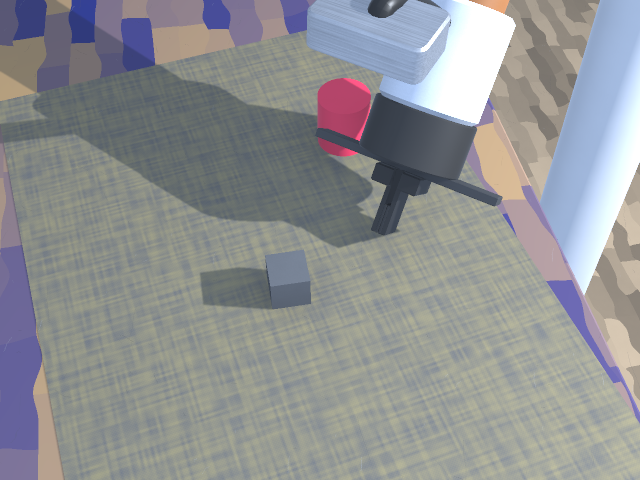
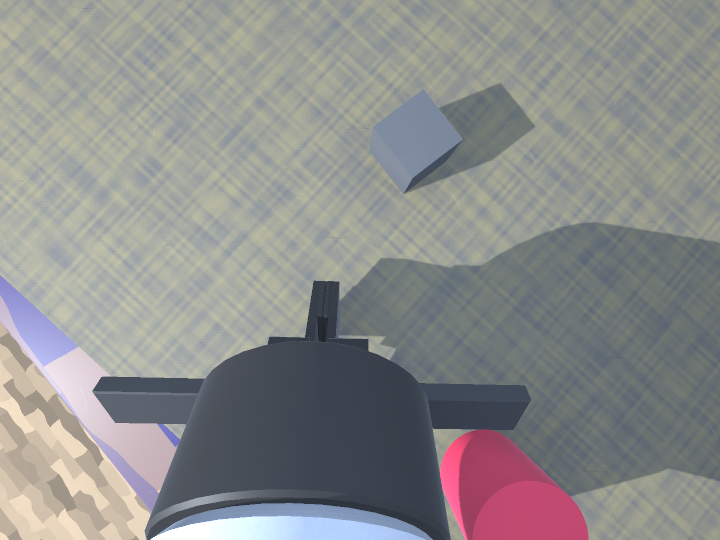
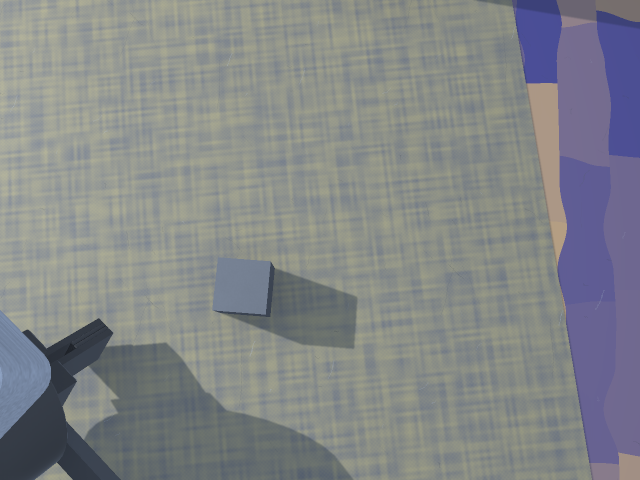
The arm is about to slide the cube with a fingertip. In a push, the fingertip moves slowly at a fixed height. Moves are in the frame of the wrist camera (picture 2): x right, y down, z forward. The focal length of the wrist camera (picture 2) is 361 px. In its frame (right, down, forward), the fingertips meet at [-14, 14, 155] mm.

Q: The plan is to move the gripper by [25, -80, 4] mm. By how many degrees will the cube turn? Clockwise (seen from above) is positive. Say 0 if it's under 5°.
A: 47
